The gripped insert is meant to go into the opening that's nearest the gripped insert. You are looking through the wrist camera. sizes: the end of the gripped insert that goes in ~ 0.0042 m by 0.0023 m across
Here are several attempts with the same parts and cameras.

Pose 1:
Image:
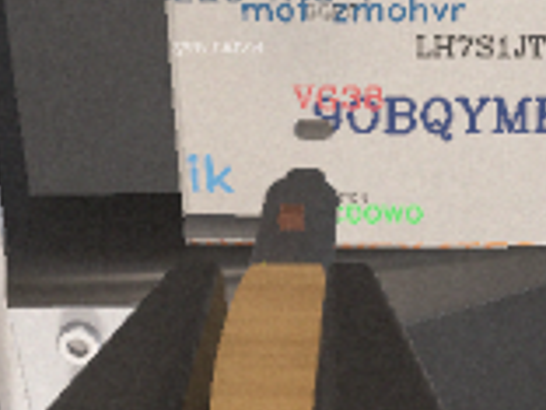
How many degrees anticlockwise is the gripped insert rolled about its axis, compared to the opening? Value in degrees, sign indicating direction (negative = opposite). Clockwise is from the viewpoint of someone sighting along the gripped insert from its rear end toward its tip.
0

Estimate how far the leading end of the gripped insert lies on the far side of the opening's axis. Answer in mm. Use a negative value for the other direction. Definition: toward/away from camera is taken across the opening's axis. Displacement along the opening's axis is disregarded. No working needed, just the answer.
0.0

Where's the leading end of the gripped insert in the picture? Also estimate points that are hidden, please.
(305, 177)

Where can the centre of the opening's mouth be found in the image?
(313, 129)

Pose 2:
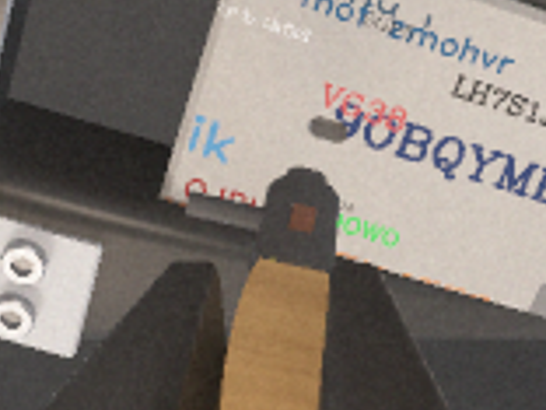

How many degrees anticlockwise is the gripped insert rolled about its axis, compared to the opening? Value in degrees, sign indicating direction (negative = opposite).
6

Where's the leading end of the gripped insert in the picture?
(306, 177)

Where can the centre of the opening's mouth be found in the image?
(327, 129)

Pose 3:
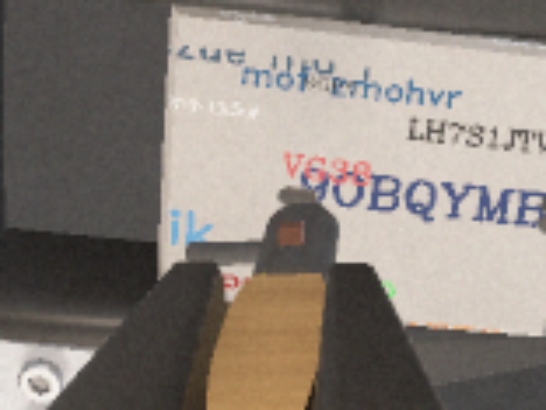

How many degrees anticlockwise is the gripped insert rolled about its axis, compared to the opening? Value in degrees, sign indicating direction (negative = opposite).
10

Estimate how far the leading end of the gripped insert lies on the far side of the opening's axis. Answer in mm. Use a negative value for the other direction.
-3.5

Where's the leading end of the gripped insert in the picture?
(306, 212)

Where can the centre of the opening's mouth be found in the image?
(298, 198)

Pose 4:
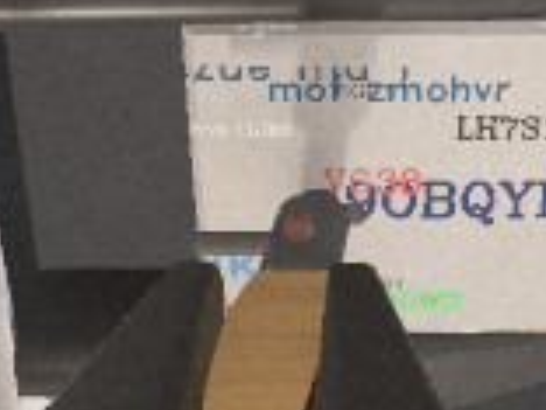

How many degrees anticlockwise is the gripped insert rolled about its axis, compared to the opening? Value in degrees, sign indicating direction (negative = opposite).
3

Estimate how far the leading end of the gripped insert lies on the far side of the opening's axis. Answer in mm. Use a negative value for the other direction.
-1.8

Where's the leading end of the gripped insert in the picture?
(318, 199)

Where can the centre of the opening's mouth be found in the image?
(345, 214)

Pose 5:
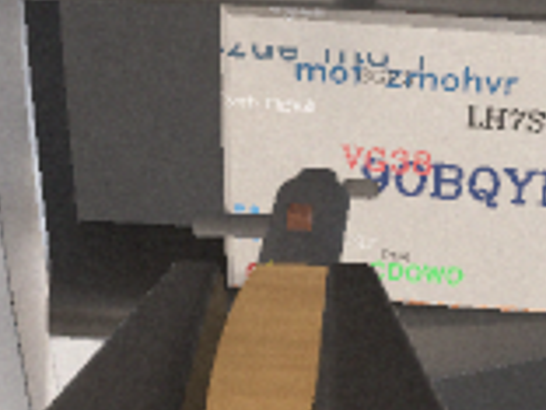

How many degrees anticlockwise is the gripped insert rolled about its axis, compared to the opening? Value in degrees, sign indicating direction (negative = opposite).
2

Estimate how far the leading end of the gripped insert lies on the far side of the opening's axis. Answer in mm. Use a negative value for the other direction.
-5.7

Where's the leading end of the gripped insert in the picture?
(318, 177)

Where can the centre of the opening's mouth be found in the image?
(360, 189)

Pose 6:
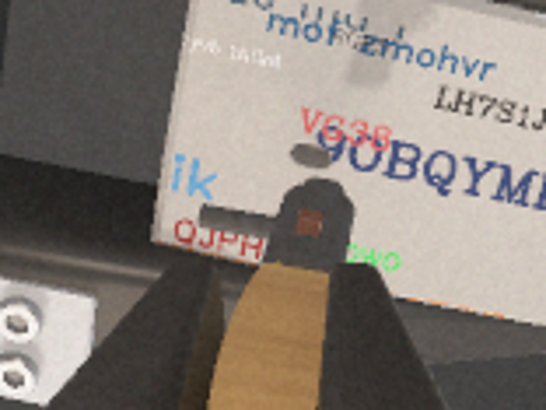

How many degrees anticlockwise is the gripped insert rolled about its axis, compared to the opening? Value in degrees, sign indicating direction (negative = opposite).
5

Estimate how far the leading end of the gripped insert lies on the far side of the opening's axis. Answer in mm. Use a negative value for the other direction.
0.3

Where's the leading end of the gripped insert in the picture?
(323, 188)

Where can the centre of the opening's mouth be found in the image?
(311, 156)

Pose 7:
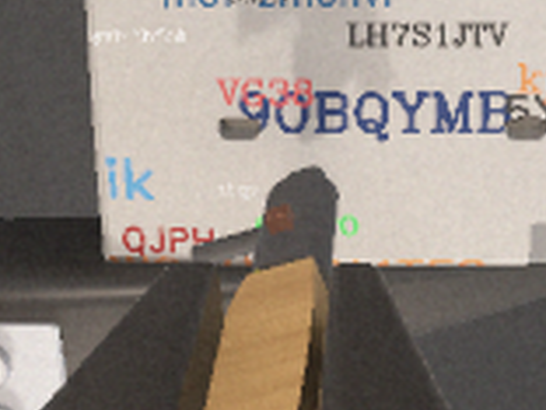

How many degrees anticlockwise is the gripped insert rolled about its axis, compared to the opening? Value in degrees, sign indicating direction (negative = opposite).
19

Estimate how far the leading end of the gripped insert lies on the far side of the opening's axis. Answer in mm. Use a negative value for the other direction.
1.8

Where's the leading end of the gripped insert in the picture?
(306, 177)

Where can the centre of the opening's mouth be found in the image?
(238, 128)

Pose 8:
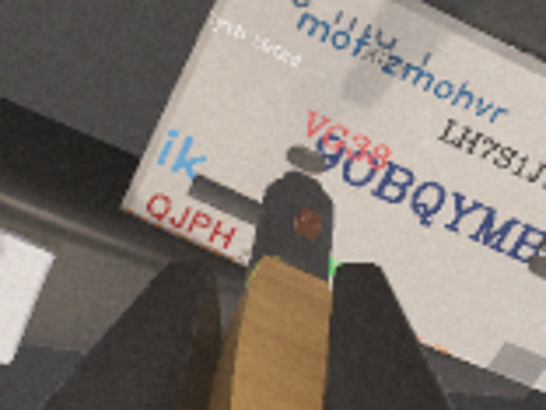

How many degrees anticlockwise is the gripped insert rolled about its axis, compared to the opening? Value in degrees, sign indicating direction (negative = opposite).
0

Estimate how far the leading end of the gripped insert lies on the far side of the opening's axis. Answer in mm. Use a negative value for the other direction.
0.1

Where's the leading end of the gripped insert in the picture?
(302, 183)

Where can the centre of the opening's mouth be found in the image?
(306, 160)
